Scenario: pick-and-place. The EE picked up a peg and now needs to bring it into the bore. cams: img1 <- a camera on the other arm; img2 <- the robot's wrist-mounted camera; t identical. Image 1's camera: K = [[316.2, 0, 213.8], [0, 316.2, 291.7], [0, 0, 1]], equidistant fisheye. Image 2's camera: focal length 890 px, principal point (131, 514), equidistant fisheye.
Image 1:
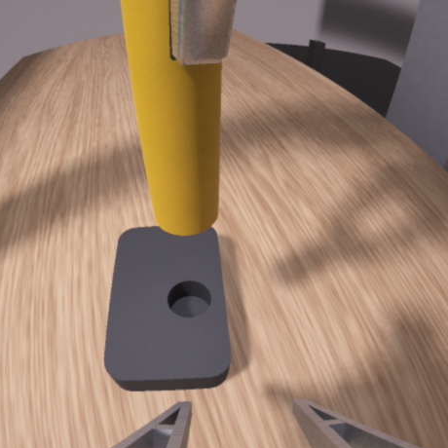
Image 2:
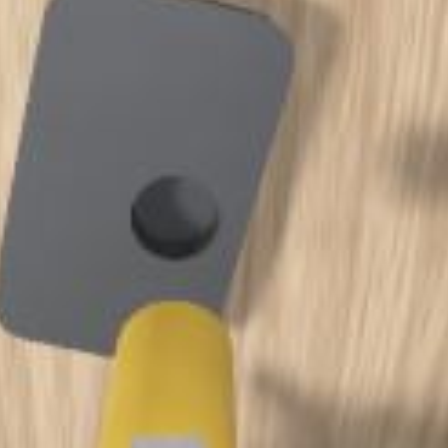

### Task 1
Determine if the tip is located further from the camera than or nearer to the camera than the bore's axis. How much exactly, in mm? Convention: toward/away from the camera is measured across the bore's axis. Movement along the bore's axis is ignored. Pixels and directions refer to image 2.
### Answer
6.1 mm further
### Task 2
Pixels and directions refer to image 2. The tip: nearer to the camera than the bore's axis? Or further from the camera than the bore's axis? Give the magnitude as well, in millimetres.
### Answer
6.1 mm further
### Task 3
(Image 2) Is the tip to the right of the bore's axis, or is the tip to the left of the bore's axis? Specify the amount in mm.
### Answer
0.0 mm
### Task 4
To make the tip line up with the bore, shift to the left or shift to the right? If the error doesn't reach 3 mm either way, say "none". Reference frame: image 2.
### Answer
none
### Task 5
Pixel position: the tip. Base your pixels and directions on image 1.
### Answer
(186, 211)
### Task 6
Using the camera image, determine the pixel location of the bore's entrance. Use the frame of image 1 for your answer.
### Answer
(189, 298)
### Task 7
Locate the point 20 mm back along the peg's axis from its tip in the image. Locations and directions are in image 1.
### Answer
(182, 162)
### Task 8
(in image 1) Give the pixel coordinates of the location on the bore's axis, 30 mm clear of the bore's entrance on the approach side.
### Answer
(186, 259)
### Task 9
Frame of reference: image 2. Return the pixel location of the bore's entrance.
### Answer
(175, 218)
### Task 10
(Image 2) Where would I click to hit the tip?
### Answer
(174, 353)
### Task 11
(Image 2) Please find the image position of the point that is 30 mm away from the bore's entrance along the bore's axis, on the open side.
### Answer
(175, 261)
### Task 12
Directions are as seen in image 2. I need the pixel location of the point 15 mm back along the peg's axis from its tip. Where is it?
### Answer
(171, 395)
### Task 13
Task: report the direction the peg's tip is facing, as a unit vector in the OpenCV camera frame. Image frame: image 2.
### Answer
[0.07, -0.62, 0.78]
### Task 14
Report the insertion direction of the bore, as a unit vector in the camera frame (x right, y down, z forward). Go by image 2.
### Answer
[0.04, -0.60, 0.80]
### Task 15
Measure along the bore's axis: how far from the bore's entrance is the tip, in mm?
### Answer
62.1 mm
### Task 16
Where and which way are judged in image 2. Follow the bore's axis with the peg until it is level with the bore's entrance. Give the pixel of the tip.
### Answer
(175, 241)
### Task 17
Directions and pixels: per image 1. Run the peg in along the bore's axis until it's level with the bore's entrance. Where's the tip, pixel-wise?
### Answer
(192, 308)
